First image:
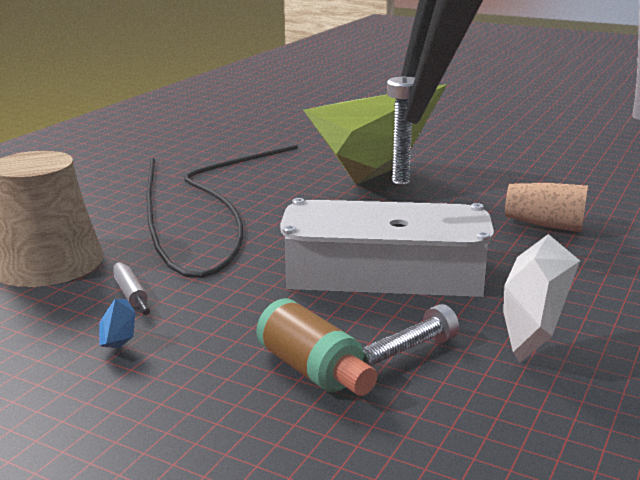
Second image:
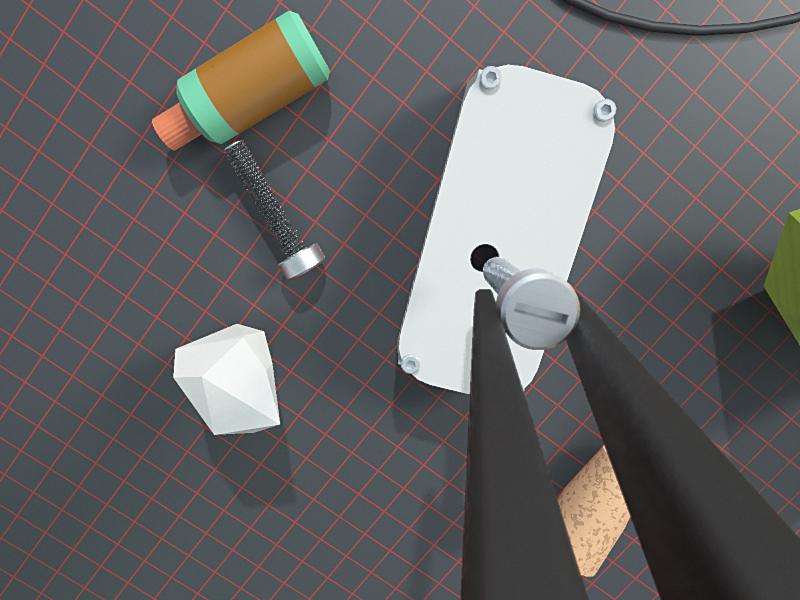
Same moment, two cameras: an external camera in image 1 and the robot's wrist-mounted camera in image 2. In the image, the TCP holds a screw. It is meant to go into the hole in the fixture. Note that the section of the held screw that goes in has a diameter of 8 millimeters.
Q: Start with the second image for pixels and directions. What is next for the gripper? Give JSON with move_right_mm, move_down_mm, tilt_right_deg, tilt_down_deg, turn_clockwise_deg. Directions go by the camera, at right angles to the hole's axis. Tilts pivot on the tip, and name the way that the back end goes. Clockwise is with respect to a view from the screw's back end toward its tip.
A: {"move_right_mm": 0.2, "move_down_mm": -0.2, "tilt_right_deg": 0, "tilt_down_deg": 0, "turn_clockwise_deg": 0}
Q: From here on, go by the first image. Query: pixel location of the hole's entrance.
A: (398, 223)
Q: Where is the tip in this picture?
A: (401, 181)
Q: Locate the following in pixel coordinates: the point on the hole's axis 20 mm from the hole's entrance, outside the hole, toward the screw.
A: (400, 183)
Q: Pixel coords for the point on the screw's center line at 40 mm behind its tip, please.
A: (404, 96)
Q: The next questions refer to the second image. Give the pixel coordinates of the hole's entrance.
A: (484, 258)
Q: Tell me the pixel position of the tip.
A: (496, 271)
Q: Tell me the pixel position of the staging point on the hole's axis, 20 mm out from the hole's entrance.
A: (496, 269)
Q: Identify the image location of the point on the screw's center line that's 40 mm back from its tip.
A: (532, 304)
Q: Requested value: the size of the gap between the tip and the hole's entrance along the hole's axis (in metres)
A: 0.0211 m
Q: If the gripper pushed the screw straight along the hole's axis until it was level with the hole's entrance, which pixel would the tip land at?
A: (484, 259)
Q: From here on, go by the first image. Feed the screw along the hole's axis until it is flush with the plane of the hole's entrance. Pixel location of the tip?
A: (399, 223)
